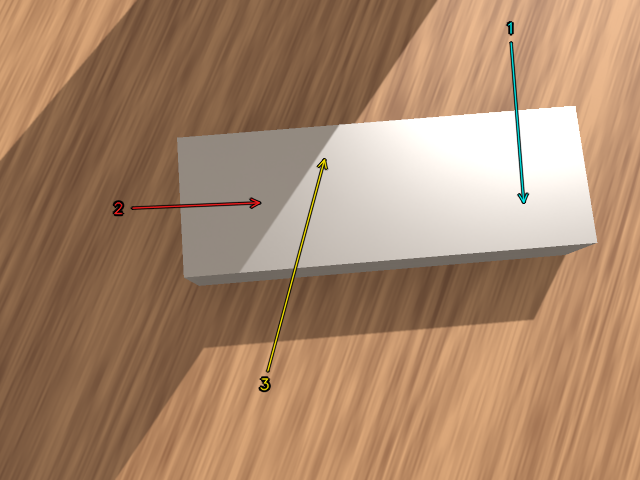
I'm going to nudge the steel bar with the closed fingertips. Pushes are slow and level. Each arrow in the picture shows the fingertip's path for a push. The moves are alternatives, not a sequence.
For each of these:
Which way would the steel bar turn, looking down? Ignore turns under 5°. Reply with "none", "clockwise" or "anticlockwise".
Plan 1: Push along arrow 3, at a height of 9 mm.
clockwise
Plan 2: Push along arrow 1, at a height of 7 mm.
clockwise
